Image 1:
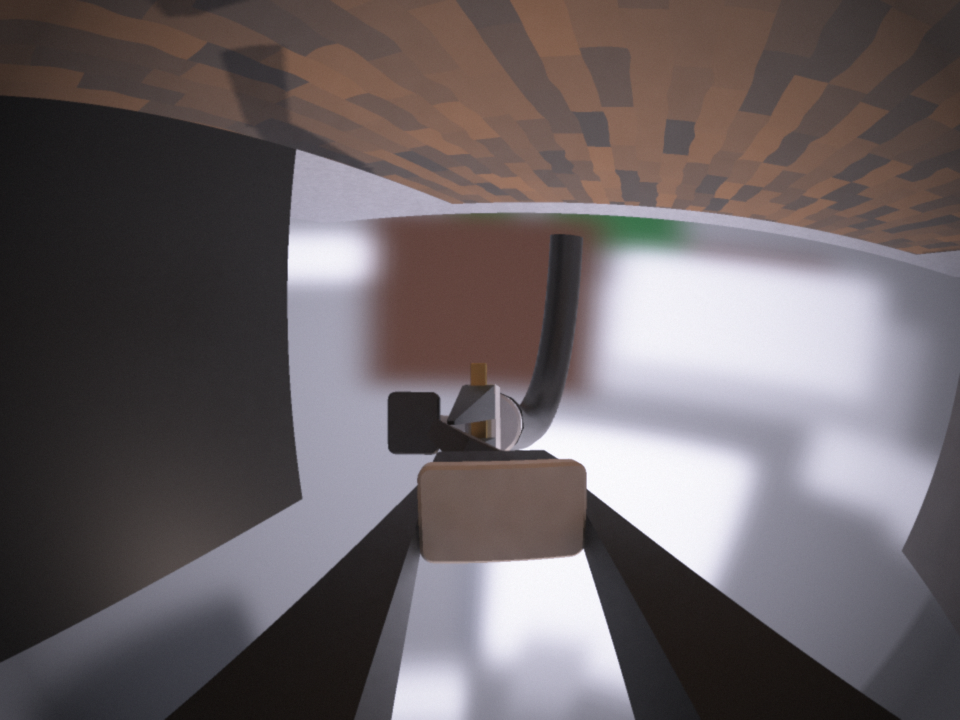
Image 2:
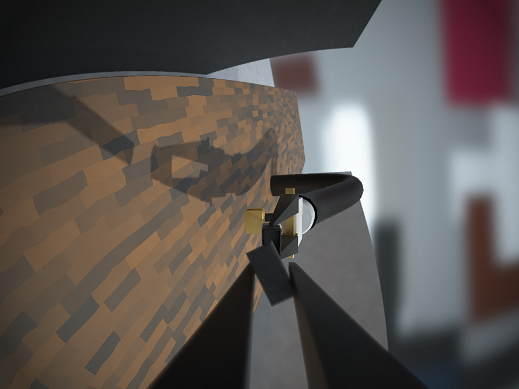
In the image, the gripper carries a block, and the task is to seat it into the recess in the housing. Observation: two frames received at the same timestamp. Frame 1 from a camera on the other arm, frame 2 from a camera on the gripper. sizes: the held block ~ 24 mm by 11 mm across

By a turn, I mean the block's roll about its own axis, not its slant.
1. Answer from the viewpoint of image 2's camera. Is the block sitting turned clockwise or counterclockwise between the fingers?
counterclockwise
